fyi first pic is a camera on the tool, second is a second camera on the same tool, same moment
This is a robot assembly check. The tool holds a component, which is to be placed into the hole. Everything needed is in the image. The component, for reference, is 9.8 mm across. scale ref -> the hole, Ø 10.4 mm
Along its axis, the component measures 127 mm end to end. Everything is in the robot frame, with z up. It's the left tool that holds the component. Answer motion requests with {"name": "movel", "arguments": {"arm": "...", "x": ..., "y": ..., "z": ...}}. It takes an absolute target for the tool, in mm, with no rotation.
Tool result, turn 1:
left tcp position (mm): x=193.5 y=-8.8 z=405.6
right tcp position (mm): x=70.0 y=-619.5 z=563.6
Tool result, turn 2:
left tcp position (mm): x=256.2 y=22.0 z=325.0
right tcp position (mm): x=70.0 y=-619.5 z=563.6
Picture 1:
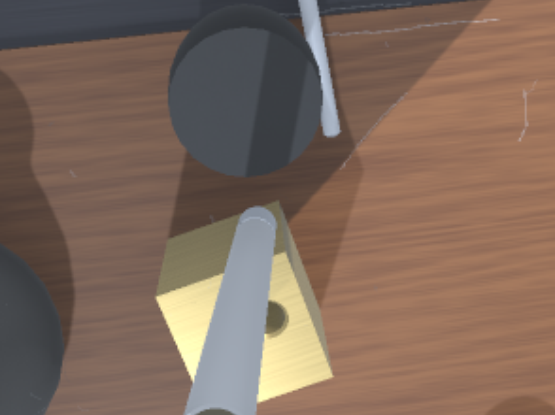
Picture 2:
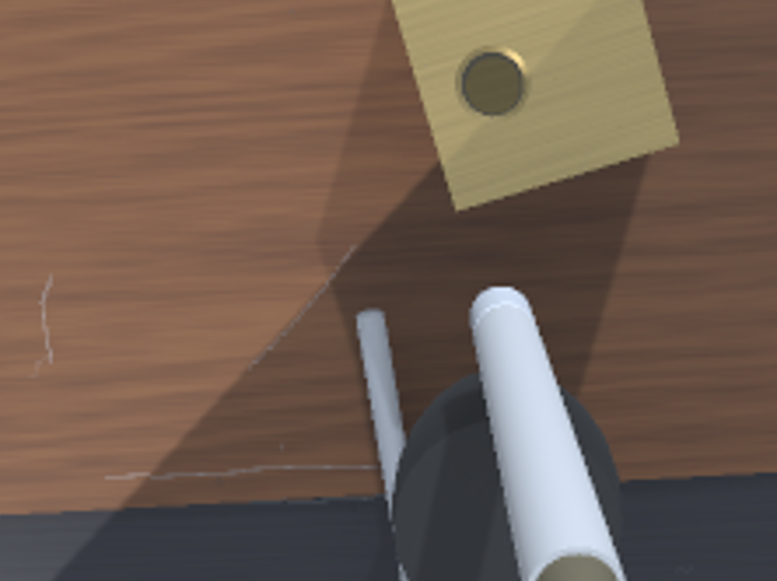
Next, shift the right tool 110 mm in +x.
{"name": "movel", "arguments": {"arm": "right", "x": 180.0, "y": -619.5, "z": 563.6}}

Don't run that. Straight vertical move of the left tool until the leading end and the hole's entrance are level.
{"name": "movel", "arguments": {"arm": "left", "x": 256.2, "y": 22.0, "z": 309.1}}
